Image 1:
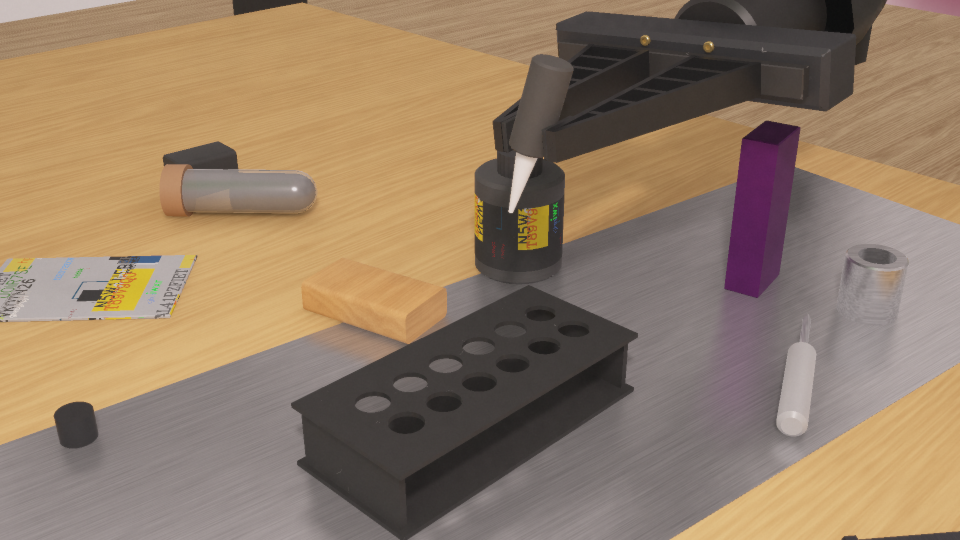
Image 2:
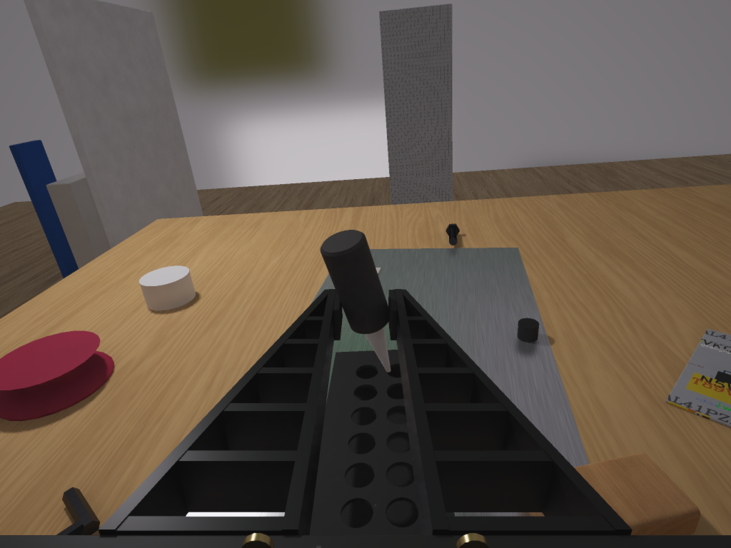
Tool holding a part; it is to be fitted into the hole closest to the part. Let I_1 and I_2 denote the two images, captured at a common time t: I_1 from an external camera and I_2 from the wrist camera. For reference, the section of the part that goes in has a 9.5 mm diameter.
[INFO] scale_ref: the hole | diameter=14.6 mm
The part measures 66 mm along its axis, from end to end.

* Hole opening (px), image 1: (510, 329)
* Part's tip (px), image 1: (510, 211)
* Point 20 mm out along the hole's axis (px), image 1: (510, 289)
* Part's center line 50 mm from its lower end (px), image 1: (542, 100)
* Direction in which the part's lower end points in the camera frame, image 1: [-0.24, 0.85, 0.47]
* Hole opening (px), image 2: (401, 474)
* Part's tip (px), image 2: (388, 370)
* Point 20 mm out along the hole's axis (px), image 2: (398, 443)
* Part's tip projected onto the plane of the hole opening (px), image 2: (396, 468)
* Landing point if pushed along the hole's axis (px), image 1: (509, 333)
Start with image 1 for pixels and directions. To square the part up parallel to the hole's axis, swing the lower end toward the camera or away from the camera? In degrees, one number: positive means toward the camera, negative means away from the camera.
1.1
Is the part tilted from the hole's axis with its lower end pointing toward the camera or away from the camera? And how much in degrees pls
Away, 1.1°
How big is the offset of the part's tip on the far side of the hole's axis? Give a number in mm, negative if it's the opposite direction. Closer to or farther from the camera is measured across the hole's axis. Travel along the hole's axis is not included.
-3.9
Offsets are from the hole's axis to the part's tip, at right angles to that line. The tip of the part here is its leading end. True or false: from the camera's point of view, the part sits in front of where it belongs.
True
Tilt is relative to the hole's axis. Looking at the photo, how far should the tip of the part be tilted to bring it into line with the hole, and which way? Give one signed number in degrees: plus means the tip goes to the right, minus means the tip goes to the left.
13.8°
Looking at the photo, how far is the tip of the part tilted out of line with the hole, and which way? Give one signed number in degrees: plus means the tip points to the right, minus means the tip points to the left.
-13.8°
